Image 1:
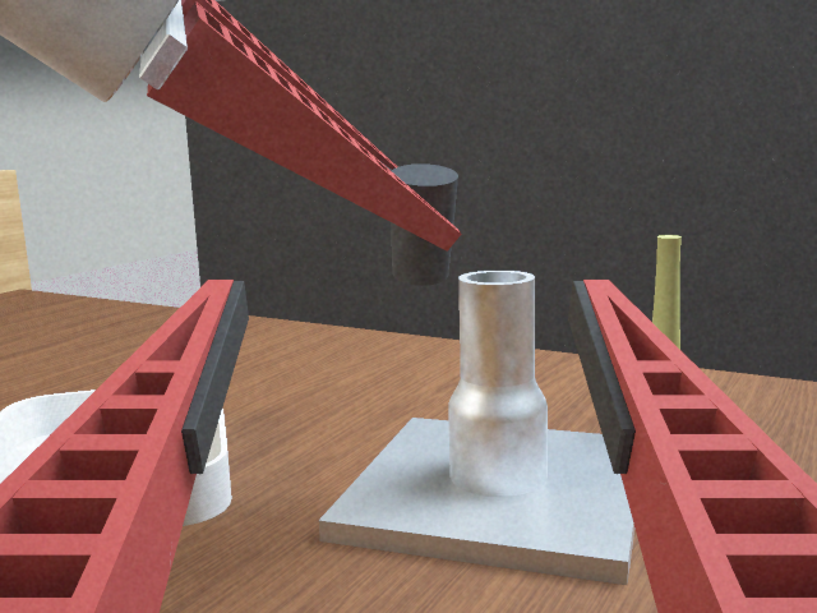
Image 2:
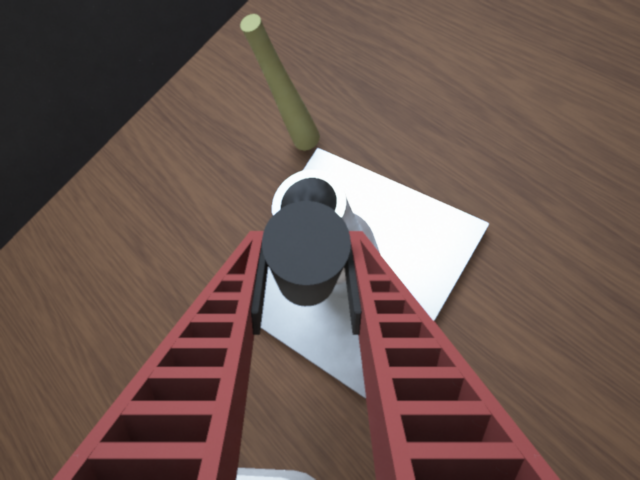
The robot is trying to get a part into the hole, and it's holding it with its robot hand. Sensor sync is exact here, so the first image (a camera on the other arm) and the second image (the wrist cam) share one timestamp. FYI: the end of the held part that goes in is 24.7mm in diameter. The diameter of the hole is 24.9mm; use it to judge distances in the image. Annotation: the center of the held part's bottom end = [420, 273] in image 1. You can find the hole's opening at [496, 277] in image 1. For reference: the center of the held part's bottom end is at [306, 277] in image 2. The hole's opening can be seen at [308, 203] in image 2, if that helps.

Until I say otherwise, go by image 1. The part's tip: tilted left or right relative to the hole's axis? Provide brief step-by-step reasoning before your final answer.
Tip at [420, 273]
30 mm back along its center line: [423, 203]
If it were straight, that would be at [418, 199]
The difference has a component of 5.5 px right
At about 2.54 px/mm, that's 5.5 / 2.54 = 2.2 mm
Its rear end leans asin(2.2 / 30) = 4° that way, so its tip points left
=> Left
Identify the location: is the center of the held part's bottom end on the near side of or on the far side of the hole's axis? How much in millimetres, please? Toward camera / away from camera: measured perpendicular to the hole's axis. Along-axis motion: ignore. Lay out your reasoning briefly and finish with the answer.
Image 1: tip at [420, 273], hole at [496, 277]
Image 2: tip at [306, 277], hole at [308, 203]
Let g be the gap along the axis, d the offset away from image 1's camera, and s the offset to the right in image 1
s ≈ -31.3 mm
In image 1 it looks 2.0 mm out along the axis: 0.98 g + 0.19 d + 0.01 s = 2.0
In image 2 it looks -15.9 mm across the axis (right is positive): -0.68 d + 0.74 s = -15.9
Solving: g = 4.4 mm, d = -10.7 mm
=> Near side, 10.7 mm
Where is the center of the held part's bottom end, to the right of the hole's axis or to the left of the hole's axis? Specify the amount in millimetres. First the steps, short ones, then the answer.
Tip at [420, 273], hole at [496, 277]
Gap along the axis ≈ 4.3 mm
Pushed straight in, it lands at [420, 283]
Its miss has a component of 75.9 px left
Scale that way ≈ 2.43 px/mm
Offset = 75.9 / 2.43 = 31.2 mm
=> Left, 31.2 mm
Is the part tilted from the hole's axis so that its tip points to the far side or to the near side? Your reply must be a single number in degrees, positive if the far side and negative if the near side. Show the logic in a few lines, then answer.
If it were straight, the part would be seen about 80° from end-on
It's seen about 65° from end-on
Its rear end leans 80 - 65 = 15° to the near side, so its tip points to the far side
=> 15
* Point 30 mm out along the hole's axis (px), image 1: [495, 205]
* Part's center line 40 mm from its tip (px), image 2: [306, 243]
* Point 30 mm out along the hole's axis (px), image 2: [286, 169]
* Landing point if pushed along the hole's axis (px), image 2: [309, 280]
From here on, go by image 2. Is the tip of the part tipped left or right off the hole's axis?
Left
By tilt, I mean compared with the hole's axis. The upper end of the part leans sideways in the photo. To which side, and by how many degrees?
Right, 15°
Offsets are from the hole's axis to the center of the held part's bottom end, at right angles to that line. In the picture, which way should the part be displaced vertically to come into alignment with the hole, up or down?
Up
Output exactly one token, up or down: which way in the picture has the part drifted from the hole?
down
